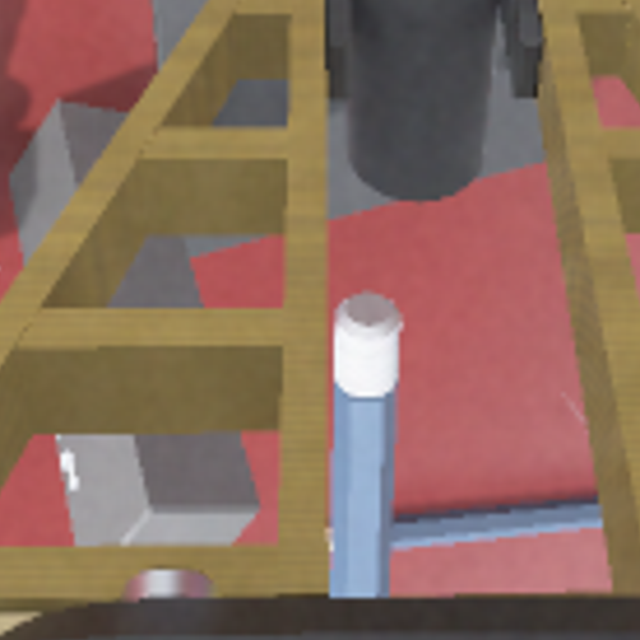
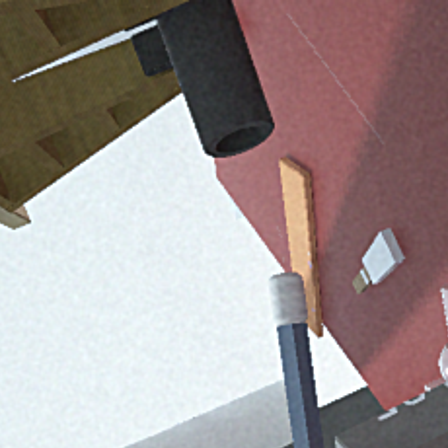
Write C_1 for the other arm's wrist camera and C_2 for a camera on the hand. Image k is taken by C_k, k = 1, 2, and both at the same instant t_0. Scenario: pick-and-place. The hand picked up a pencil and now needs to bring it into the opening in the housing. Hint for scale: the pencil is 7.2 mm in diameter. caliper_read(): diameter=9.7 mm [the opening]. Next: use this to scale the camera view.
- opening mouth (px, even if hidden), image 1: (415, 149)
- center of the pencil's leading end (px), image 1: (368, 309)
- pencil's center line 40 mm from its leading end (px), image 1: (360, 575)
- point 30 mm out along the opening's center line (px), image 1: (406, 336)
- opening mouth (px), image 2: (239, 140)
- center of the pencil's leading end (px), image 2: (284, 274)
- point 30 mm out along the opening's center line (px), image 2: (294, 296)
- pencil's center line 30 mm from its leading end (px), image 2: (305, 422)
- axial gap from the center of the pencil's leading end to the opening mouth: 24.8 mm
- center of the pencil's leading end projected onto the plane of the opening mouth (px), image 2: (240, 149)
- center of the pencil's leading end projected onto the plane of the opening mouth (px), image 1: (372, 151)
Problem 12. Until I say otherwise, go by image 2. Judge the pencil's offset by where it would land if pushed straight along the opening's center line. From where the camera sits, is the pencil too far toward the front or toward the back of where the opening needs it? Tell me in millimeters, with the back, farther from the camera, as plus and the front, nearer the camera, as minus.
+4.4 mm
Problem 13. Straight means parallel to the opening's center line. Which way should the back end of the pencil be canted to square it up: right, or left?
It should be canted right.
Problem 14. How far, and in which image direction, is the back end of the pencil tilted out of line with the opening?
12° to the left
